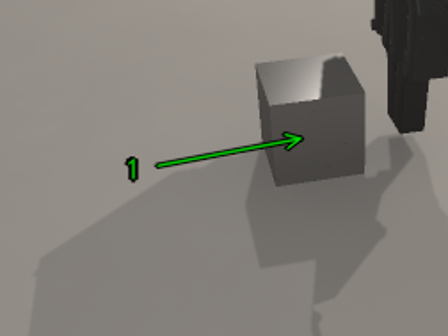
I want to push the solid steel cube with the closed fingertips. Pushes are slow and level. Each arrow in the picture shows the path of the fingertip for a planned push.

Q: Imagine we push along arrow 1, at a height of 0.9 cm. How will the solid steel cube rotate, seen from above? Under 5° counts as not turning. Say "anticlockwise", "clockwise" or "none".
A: none

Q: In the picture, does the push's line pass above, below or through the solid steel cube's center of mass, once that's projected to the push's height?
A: Through it

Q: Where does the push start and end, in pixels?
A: From (157, 165) to (300, 138)
